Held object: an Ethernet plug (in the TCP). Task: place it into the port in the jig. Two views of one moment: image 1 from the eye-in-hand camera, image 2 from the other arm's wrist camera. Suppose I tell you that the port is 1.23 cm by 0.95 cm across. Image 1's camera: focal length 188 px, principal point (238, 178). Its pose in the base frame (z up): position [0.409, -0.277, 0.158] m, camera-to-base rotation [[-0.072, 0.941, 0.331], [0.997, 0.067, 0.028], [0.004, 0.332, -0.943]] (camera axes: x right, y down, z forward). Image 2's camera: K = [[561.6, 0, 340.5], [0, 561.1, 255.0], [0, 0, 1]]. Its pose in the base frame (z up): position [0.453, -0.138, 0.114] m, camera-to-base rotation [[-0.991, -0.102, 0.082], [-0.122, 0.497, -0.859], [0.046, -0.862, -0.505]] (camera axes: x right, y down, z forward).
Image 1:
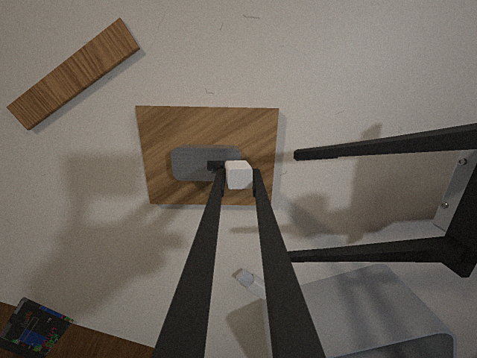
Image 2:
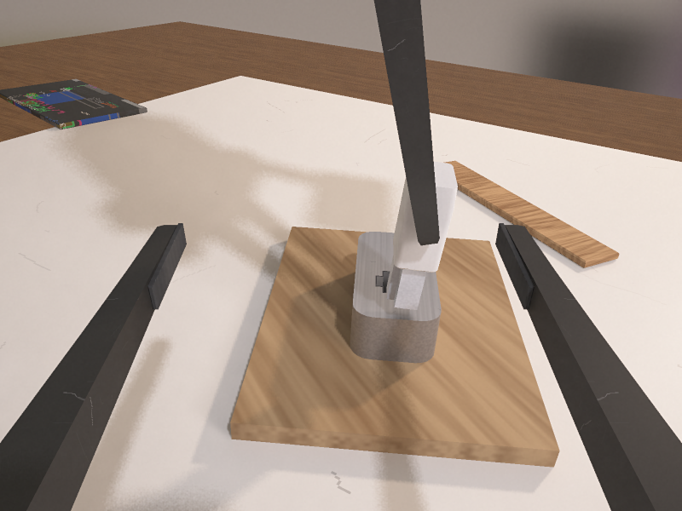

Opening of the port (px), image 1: (215, 165)
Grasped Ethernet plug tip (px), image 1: (234, 164)
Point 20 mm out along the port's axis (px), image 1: (212, 173)
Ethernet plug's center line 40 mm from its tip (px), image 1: (240, 178)
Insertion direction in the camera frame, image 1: [0.00, -0.33, 0.94]
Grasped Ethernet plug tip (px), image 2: (404, 296)
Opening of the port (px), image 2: (394, 282)
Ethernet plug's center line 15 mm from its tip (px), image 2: (414, 255)
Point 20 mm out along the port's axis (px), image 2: (400, 227)
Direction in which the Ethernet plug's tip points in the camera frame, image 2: [-0.11, 0.80, 0.58]
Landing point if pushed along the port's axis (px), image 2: (403, 309)
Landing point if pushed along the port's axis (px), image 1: (234, 163)
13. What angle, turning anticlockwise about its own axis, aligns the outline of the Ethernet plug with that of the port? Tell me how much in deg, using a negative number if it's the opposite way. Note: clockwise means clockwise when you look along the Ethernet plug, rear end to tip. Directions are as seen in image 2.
-1
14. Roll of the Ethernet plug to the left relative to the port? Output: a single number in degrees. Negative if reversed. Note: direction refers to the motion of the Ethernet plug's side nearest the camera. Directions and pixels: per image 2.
-1
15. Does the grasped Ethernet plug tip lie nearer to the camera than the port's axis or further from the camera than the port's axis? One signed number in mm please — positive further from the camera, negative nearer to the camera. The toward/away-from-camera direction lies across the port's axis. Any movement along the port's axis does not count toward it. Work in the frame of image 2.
-14.6
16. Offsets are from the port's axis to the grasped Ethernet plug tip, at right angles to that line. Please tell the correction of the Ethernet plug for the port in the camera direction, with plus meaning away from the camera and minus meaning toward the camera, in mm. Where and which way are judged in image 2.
+14.6 mm
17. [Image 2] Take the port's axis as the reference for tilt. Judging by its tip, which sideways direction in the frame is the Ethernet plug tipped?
Left
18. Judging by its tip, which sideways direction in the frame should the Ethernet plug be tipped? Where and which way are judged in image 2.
Right
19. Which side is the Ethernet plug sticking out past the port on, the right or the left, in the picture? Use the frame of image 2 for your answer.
right
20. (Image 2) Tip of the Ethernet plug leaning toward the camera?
No
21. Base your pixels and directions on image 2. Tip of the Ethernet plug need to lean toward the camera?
Yes
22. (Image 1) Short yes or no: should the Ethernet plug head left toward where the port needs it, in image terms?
Yes
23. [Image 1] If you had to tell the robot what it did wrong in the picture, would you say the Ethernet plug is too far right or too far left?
I'd say it's too far right.
